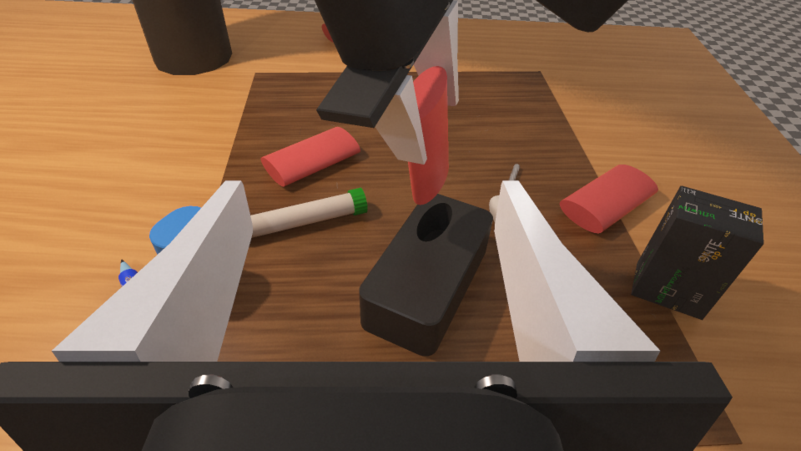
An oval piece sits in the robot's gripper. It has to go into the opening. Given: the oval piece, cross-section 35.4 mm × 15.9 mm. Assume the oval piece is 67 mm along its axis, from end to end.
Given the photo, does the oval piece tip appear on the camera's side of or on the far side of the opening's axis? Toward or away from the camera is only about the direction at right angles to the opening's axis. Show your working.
Leading end at [430, 179], opening at [434, 221]
Gap along the axis ≈ 30.1 mm
Pushed straight in, it lands at [427, 218]
Its miss has a component of 2.3 px away from the camera
Scale that way ≈ 1.15 px/mm
Offset = 2.3 / 1.15 = 2.0 mm
Final answer: far side
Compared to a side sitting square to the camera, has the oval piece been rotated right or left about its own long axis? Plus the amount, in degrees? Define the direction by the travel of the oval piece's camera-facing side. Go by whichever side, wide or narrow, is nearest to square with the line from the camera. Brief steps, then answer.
Across its leading end, its midline runs from [418, 175] to [443, 183]
Square to the camera, that would run from [416, 180] to [444, 178]
So it's rolled about 27° left
Final answer: 27 deg left
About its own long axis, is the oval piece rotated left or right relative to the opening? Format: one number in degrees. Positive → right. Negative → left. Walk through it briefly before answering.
Across its leading end, its midline runs from [418, 175] to [443, 183]
Matched to the opening, that would run from [418, 175] to [443, 183]
So it's rolled about 0°
Final answer: 0
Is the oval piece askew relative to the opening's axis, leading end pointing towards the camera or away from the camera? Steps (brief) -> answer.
If it were straight, the oval piece would be seen about 51° from end-on
It's seen about 35° from end-on
Its rear end leans 51 - 35 = 16° towards the camera, so its leading end points away from the camera
Final answer: away
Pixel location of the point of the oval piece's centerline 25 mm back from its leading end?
[428, 152]
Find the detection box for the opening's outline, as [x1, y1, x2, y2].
[416, 202, 452, 241]
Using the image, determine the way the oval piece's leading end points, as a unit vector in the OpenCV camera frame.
[0.11, 0.49, 0.87]
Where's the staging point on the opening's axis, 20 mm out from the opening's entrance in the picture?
[437, 196]
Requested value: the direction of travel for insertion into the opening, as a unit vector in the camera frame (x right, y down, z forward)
[-0.02, 0.71, 0.71]
